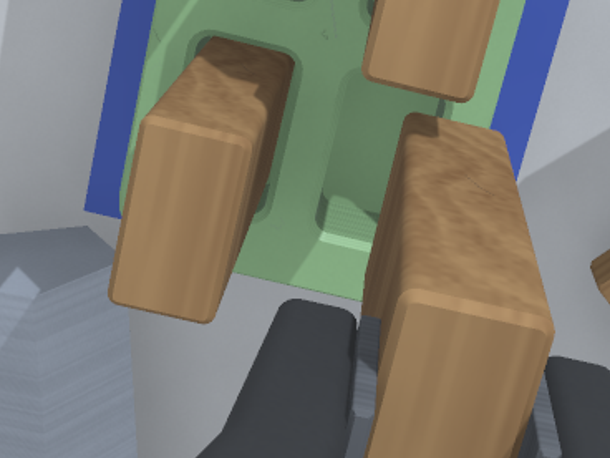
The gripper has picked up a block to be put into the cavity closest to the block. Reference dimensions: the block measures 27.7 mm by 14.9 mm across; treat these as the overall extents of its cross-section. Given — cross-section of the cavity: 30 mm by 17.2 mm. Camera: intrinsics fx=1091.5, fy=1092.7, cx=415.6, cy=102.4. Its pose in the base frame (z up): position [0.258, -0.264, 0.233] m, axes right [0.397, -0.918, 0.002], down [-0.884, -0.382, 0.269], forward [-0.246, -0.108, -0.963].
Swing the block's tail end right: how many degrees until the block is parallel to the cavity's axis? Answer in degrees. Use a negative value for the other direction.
0
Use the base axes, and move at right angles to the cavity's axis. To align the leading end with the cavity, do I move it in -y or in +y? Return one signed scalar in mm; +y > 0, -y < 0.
7
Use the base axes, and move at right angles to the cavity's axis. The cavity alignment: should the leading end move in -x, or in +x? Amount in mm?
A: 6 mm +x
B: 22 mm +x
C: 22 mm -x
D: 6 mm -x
D
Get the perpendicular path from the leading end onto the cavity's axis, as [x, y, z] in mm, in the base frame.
[-6.3, 6.9, 0.0]
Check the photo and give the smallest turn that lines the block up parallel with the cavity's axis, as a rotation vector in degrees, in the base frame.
[0, 0, 0]
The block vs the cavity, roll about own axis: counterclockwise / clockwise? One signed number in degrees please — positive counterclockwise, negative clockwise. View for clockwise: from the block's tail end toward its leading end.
0
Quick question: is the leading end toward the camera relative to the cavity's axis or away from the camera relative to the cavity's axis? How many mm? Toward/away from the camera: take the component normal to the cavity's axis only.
toward, 3 mm
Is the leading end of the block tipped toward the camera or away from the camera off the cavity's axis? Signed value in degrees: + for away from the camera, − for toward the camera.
0
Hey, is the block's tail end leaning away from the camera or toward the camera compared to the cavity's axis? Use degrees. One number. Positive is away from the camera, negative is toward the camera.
0
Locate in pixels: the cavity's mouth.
x=379, y=164
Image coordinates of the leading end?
x=433, y=207
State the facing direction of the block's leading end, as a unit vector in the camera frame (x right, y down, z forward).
[0.00, -0.27, 0.96]
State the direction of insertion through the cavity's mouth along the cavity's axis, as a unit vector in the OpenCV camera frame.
[0.00, -0.27, 0.96]
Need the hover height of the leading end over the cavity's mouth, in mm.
28 mm
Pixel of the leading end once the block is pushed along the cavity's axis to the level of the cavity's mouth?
x=430, y=147
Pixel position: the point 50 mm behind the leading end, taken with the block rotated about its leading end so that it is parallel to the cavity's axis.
x=441, y=384
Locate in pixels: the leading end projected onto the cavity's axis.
x=373, y=227
